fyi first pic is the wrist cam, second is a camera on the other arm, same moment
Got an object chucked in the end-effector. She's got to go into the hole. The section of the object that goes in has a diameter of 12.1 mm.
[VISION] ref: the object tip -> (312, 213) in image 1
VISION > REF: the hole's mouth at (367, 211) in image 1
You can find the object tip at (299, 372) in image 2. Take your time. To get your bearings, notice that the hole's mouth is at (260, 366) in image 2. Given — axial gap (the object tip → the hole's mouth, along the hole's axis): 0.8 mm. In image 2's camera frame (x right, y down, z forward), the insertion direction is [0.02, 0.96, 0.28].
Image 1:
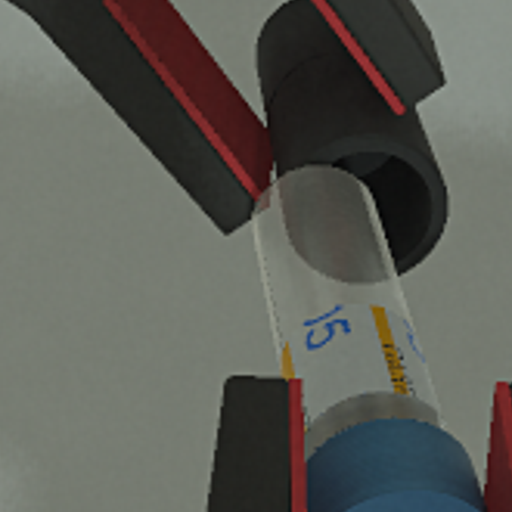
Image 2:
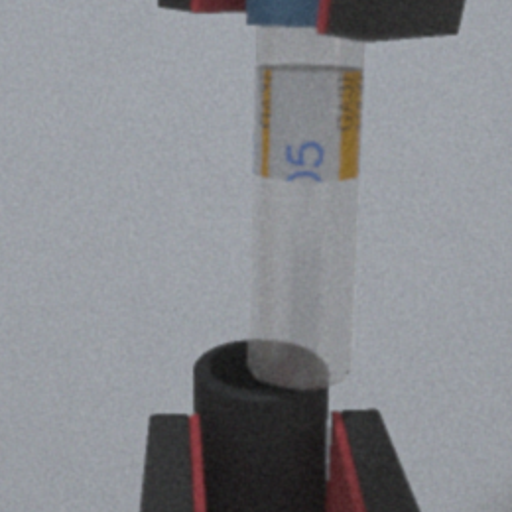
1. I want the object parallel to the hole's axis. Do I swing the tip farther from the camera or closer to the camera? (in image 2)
farther

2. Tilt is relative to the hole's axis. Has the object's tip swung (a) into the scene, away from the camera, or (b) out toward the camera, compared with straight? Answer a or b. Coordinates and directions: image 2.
b

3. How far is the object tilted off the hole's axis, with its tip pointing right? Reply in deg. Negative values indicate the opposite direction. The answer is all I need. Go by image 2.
-1.0

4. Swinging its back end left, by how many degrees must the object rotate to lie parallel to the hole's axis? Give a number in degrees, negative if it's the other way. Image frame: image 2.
1.0

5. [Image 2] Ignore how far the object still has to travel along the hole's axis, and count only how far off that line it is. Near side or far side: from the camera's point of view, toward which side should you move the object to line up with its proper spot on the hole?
Far side

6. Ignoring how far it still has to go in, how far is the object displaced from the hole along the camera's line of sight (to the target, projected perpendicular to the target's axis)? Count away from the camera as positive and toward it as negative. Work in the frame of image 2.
-3 mm
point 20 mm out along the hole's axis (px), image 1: (395, 311)
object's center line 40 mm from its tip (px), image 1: (383, 490)
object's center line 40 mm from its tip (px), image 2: (310, 27)
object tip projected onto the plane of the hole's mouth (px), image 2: (299, 378)
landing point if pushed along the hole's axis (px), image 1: (312, 210)

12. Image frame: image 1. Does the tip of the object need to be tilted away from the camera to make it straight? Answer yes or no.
yes

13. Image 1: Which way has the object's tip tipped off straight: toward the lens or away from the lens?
Toward the lens, by 6.9°.

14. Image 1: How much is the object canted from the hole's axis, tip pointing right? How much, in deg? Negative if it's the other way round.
-0.9

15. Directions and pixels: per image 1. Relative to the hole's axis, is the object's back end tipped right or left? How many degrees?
right, 0.9°

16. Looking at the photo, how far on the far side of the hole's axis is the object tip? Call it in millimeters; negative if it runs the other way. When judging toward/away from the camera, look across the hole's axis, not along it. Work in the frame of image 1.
-2

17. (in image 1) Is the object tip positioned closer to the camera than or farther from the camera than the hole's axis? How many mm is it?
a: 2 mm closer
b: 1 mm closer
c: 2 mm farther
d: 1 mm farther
a
